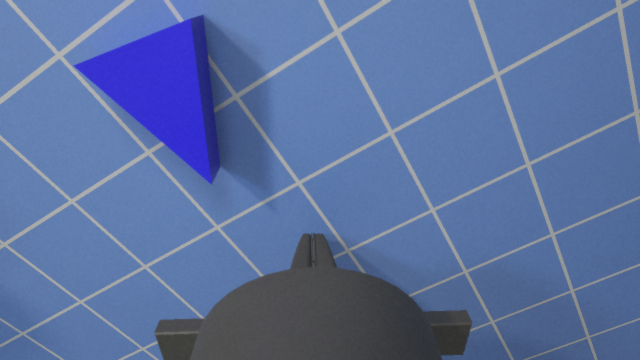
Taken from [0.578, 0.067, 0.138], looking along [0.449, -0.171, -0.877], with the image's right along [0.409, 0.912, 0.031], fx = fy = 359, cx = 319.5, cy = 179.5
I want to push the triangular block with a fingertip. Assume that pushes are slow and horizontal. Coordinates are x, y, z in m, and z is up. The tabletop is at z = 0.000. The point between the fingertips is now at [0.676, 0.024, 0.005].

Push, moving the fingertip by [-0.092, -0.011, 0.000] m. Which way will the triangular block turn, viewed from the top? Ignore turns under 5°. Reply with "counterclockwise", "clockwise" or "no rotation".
no rotation

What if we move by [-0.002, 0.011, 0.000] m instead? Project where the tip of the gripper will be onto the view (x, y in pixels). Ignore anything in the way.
[333, 231]

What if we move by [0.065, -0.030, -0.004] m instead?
[312, 337]

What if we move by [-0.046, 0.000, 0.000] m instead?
[266, 164]
